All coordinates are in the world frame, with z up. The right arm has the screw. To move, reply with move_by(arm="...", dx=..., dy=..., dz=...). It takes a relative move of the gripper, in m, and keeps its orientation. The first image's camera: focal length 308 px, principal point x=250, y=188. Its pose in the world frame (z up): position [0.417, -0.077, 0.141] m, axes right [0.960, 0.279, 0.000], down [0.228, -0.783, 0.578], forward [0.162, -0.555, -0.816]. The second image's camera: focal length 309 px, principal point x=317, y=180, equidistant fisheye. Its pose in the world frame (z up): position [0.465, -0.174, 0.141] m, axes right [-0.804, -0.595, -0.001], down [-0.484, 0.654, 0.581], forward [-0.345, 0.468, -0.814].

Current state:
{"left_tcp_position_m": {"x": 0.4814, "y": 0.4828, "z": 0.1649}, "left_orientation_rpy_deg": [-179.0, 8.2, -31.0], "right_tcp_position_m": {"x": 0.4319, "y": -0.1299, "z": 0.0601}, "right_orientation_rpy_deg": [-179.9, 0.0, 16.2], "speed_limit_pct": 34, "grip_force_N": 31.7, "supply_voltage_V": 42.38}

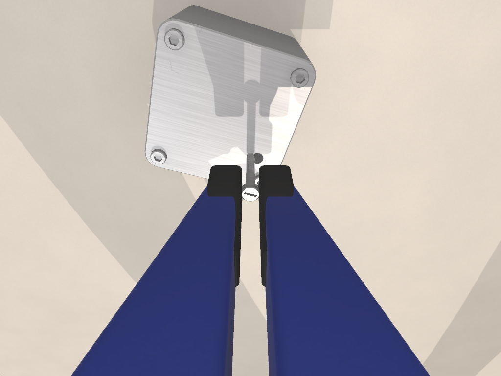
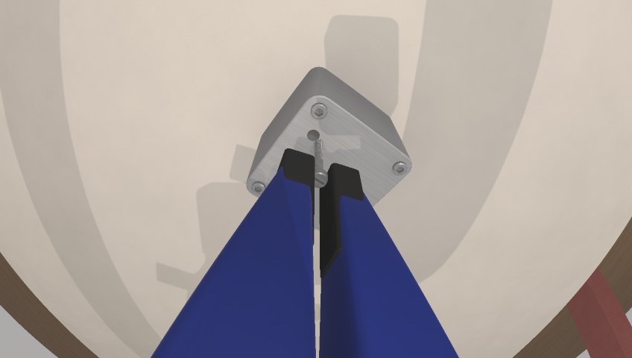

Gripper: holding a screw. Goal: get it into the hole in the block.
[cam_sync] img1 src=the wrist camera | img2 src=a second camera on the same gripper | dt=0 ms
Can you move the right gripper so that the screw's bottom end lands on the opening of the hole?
move_by(arm="right", dx=0.0029, dy=-0.0009, dz=-0.0011)
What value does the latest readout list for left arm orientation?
[-179.0, 8.2, -31.0]
